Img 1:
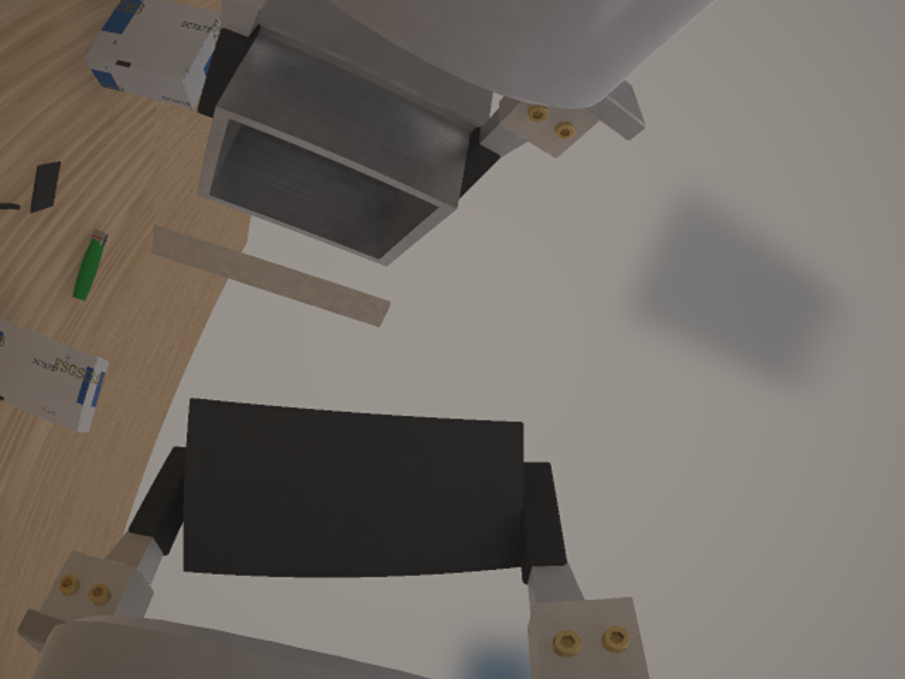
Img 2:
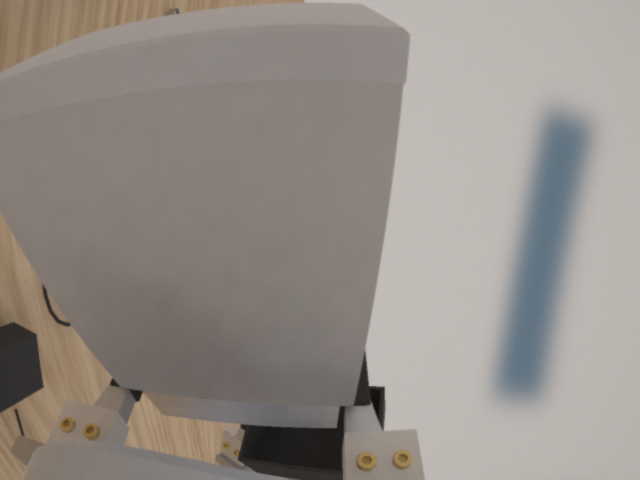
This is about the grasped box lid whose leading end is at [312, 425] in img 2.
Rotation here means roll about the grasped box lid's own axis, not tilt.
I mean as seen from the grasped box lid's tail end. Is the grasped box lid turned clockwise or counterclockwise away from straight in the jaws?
clockwise

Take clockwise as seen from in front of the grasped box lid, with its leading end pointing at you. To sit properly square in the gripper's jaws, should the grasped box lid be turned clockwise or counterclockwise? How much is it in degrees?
clockwise, 24 degrees
